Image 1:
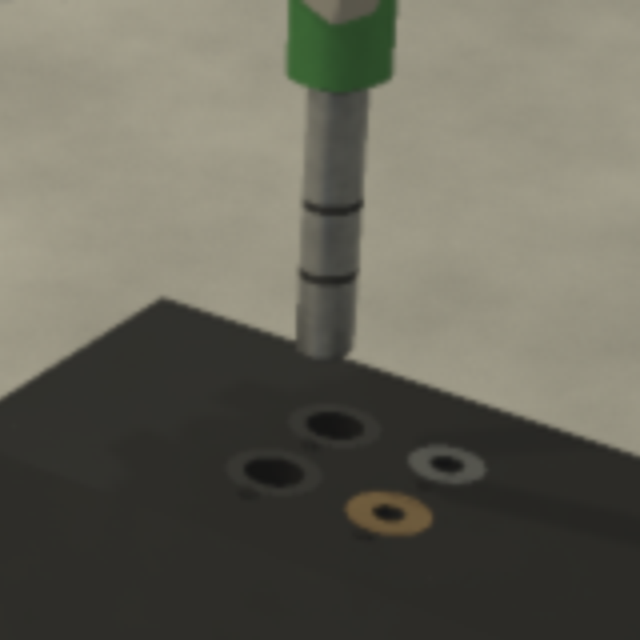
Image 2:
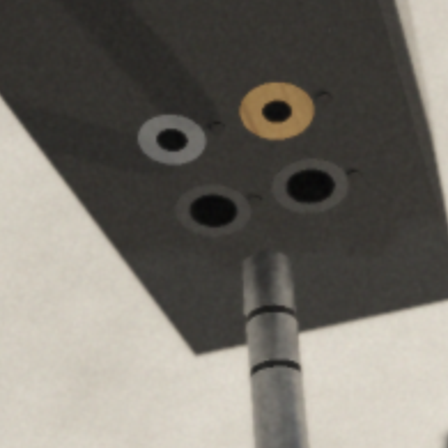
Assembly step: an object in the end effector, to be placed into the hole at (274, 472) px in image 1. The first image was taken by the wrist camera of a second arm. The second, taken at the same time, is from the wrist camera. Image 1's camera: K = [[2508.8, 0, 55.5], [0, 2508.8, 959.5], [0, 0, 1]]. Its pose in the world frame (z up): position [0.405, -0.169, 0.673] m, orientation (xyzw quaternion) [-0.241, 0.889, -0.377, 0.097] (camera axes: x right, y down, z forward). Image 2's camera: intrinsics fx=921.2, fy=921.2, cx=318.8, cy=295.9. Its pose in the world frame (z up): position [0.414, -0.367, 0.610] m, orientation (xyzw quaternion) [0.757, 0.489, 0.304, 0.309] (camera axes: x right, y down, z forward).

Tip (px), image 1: (324, 354)
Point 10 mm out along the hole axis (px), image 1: (285, 388)
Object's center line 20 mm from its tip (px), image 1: (334, 171)
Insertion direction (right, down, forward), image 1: [-0.07, 0.77, 0.63]
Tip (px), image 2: (266, 259)
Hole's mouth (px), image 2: (310, 186)
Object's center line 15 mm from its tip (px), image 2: (274, 361)
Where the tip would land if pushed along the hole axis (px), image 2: (264, 192)
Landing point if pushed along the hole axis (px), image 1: (309, 454)

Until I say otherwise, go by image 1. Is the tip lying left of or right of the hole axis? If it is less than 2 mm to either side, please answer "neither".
Right

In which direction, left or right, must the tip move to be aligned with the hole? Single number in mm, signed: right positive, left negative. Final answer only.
-3.6

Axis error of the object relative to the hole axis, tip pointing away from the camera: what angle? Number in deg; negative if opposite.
-1

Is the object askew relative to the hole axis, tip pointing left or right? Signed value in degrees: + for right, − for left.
5

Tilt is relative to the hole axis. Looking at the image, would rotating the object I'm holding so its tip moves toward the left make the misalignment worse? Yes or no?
No

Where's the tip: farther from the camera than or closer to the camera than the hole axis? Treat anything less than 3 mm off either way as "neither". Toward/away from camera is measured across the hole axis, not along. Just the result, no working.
Farther

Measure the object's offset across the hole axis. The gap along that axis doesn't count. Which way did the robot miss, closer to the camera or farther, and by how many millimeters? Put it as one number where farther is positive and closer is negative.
+5.2 mm
